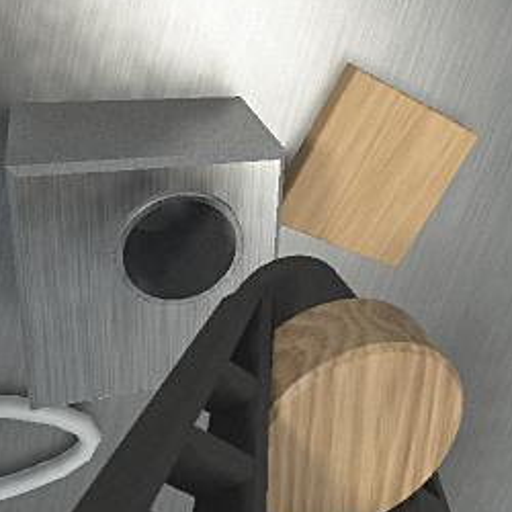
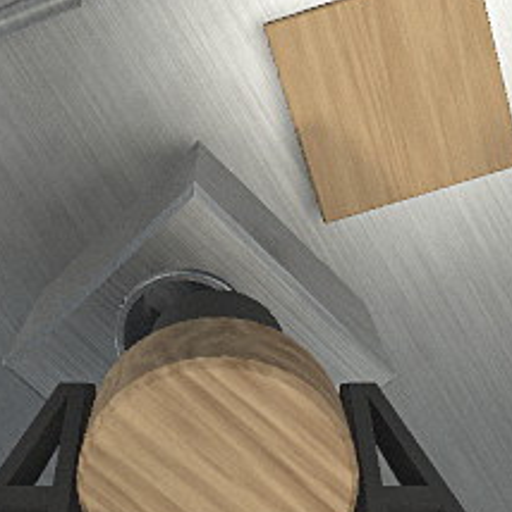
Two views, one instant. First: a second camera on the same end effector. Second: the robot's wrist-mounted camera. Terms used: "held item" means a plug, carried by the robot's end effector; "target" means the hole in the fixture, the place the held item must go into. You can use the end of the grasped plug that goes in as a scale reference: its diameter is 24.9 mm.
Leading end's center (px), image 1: [287, 308]
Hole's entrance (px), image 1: [181, 251]
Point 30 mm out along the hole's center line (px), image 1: [210, 331]
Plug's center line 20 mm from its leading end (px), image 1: [325, 377]
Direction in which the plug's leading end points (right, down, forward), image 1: [-0.37, -0.39, 0.84]
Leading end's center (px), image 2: [216, 354]
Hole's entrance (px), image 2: [183, 336]
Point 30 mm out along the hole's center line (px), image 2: [176, 415]
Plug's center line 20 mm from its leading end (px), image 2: [217, 420]
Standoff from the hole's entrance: 32.4 mm
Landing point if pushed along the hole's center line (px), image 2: [217, 279]
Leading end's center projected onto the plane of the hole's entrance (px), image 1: [242, 228]

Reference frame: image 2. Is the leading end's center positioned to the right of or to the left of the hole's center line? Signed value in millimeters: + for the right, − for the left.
6.3

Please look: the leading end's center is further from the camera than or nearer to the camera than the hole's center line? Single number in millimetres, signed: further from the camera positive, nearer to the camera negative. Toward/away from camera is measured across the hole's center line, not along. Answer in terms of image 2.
-13.2

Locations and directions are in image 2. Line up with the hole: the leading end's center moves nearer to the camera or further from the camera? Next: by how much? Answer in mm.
13.2 mm further
